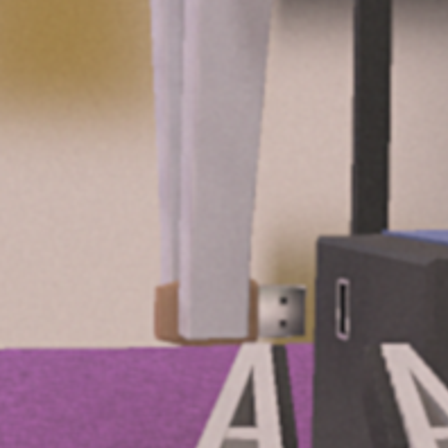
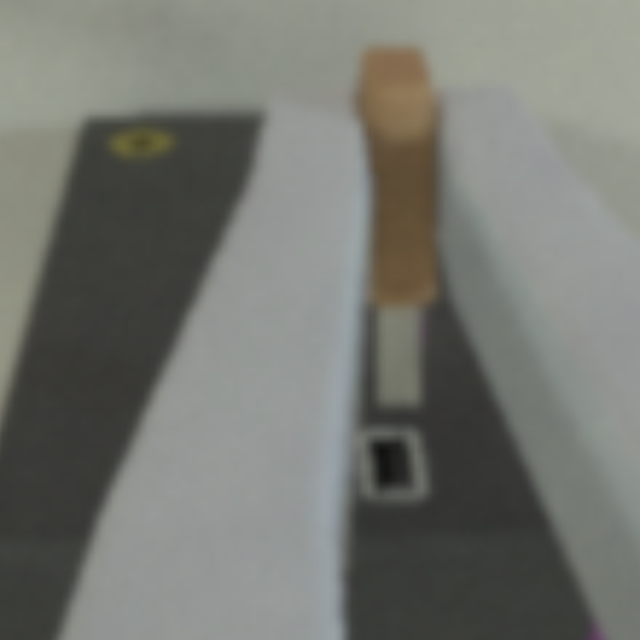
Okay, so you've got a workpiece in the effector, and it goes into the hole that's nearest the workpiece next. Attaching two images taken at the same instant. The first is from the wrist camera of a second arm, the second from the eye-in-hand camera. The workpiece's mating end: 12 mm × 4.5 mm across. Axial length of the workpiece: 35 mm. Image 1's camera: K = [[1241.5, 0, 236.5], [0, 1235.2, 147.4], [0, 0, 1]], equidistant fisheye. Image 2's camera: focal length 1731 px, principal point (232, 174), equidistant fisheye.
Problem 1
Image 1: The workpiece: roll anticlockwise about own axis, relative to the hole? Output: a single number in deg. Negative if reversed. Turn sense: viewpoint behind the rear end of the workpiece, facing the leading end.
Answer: 0
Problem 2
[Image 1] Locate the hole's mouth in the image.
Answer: (343, 308)
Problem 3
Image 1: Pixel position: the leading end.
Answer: (302, 310)
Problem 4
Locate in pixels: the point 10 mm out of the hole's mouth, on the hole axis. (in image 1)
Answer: (303, 310)
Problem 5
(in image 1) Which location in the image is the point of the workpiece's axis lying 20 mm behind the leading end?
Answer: (221, 312)
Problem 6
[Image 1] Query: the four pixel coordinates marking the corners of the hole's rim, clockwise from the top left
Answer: (339, 282), (347, 284), (346, 336), (338, 333)
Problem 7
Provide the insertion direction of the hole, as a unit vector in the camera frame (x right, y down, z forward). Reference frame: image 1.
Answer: [0.95, 0.02, 0.30]
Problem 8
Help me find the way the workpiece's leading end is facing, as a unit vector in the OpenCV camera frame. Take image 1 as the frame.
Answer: [0.95, 0.02, 0.30]
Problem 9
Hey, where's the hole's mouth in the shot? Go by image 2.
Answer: (391, 463)
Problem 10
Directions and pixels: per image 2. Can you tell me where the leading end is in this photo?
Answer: (393, 380)
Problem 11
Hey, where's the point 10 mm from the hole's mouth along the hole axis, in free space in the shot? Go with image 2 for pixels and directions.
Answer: (392, 382)
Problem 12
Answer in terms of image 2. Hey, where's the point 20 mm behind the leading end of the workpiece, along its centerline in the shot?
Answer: (395, 205)
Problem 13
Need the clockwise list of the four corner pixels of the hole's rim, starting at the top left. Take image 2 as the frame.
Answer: (365, 436), (409, 434), (418, 492), (372, 493)
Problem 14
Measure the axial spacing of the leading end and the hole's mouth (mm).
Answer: 10.3
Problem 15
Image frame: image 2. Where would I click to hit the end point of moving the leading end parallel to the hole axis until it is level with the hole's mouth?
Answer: (392, 463)
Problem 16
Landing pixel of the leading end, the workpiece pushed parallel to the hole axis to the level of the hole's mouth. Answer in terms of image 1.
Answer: (343, 309)
